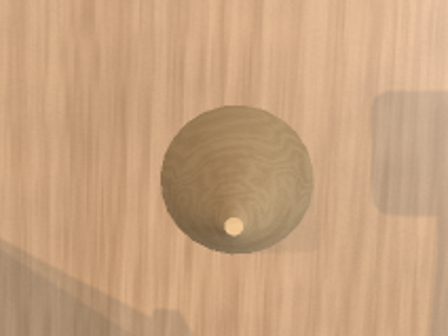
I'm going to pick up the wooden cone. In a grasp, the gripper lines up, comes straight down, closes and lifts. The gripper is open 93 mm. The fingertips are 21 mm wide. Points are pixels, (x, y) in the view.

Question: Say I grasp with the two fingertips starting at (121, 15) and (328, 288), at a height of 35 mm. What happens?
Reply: It's held firmly, and lifts cleanly.
